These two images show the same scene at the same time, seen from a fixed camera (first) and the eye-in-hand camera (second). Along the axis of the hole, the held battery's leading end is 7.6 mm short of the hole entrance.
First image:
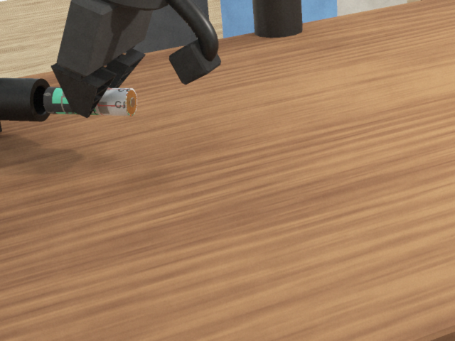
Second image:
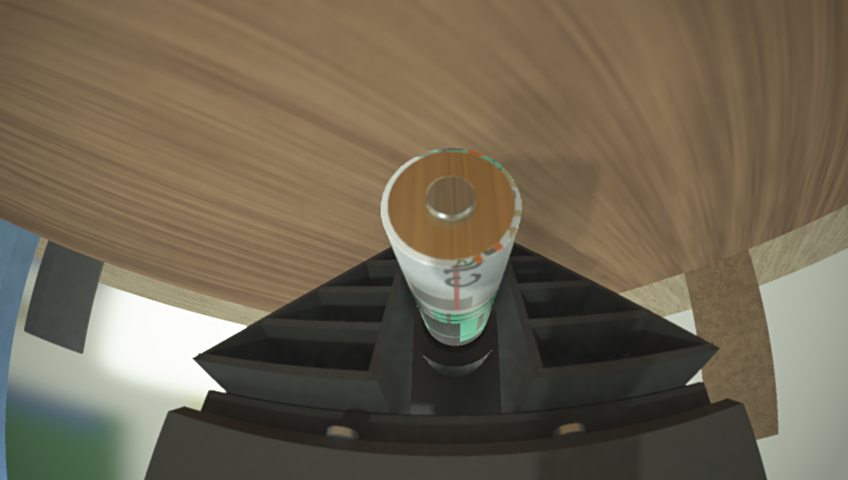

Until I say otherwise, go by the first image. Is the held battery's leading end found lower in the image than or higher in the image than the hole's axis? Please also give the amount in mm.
0 mm

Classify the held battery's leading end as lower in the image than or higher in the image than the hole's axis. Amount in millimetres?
0 mm
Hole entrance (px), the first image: [41, 100]
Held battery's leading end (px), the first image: [49, 100]
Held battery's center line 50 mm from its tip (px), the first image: [107, 101]
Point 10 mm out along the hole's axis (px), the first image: [52, 100]
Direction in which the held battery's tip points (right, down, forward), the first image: [-0.95, -0.05, 0.31]
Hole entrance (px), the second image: [455, 319]
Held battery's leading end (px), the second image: [455, 314]
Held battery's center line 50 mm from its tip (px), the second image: [453, 255]
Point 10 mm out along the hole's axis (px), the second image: [455, 312]
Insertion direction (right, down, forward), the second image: [0.09, 0.44, 0.89]
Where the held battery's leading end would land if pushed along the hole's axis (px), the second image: [455, 319]
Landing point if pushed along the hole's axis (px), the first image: [41, 100]
